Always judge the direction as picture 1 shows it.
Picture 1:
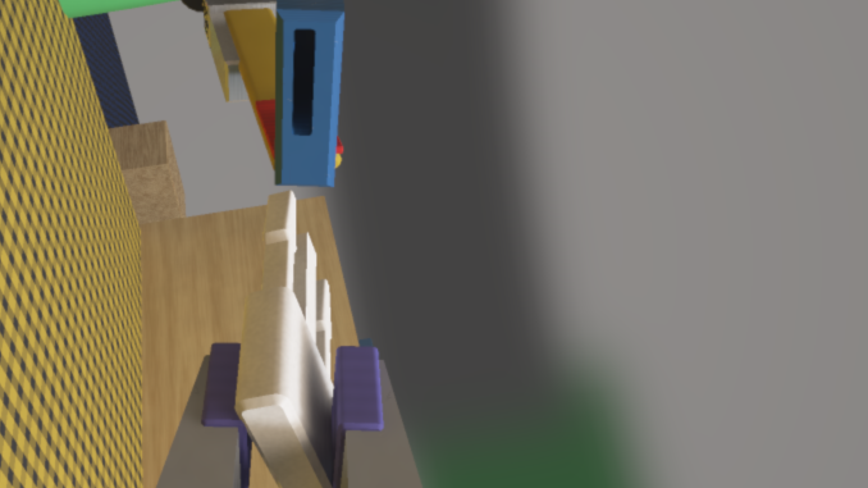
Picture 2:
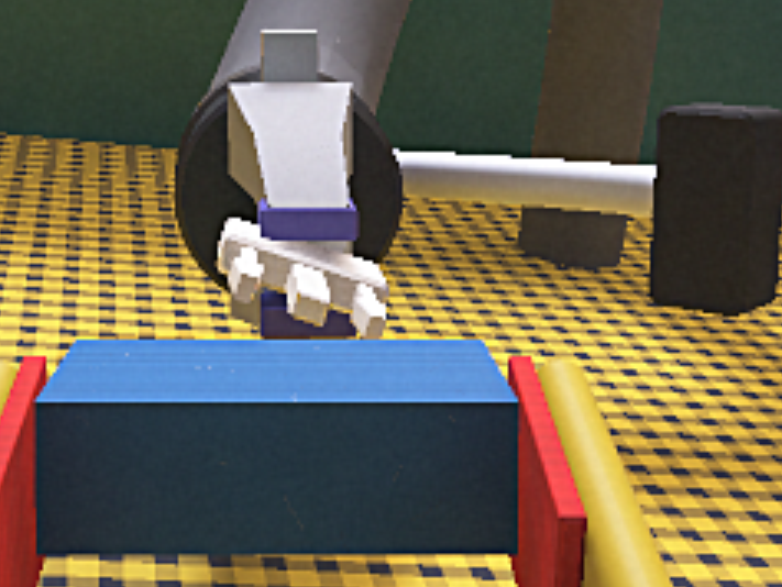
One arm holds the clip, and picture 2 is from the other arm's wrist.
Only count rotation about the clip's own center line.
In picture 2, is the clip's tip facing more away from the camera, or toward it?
Toward
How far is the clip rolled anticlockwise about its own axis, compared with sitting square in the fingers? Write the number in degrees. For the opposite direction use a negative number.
18
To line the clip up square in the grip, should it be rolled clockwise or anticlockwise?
Clockwise
